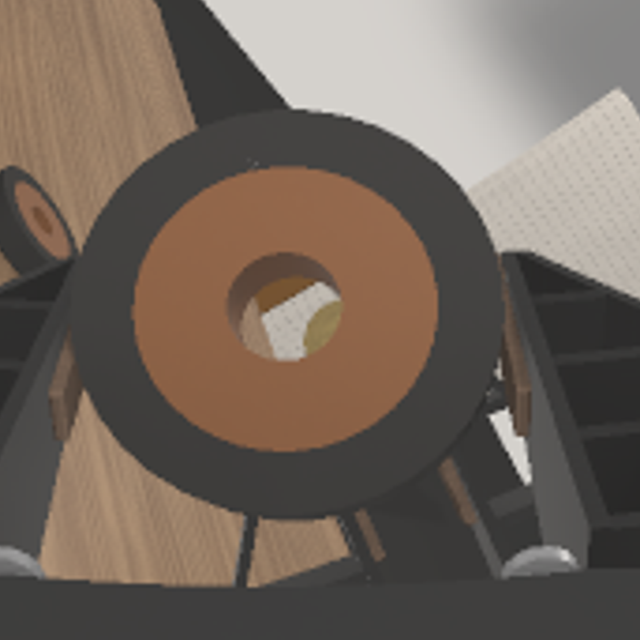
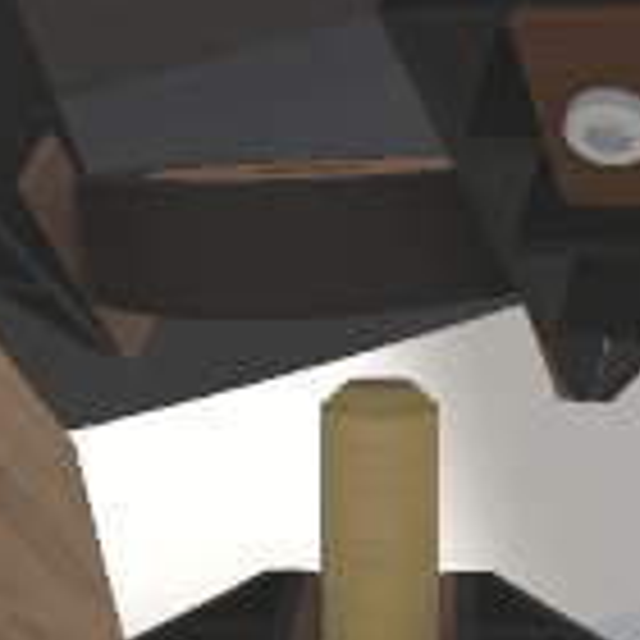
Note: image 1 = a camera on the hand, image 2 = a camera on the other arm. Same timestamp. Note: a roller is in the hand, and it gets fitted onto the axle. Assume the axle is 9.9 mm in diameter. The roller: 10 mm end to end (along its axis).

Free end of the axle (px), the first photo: x=351, y=337
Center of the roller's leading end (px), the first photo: x=295, y=327
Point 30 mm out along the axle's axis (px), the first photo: x=351, y=272
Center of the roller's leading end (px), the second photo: x=318, y=287
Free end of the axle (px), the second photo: x=379, y=383
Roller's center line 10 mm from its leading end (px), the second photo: x=311, y=169
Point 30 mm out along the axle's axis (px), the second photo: x=380, y=25
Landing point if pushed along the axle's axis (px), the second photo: x=318, y=378
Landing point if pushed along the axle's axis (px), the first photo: x=298, y=341

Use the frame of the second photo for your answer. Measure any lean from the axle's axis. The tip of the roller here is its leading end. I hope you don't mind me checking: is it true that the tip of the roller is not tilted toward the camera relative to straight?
No

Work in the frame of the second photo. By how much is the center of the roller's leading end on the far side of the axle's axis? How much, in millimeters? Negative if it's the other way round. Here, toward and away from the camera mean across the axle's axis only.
1.9
